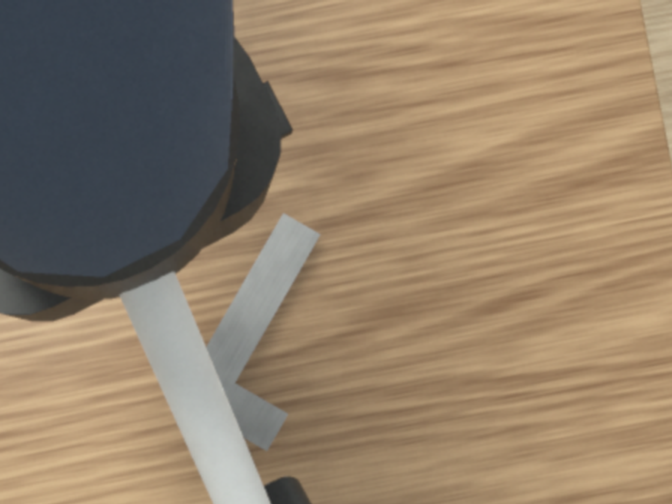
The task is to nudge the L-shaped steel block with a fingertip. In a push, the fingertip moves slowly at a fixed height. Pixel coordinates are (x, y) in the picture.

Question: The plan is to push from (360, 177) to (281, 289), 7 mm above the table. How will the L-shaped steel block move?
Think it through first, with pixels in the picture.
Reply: In the picture, it goes mostly down.
The center of mass is at (248, 339).
The push's line passes through the center of mass.
Pushing down, through the center of mass, slides it with almost no turn.
Answer: It slides along with almost no turn.
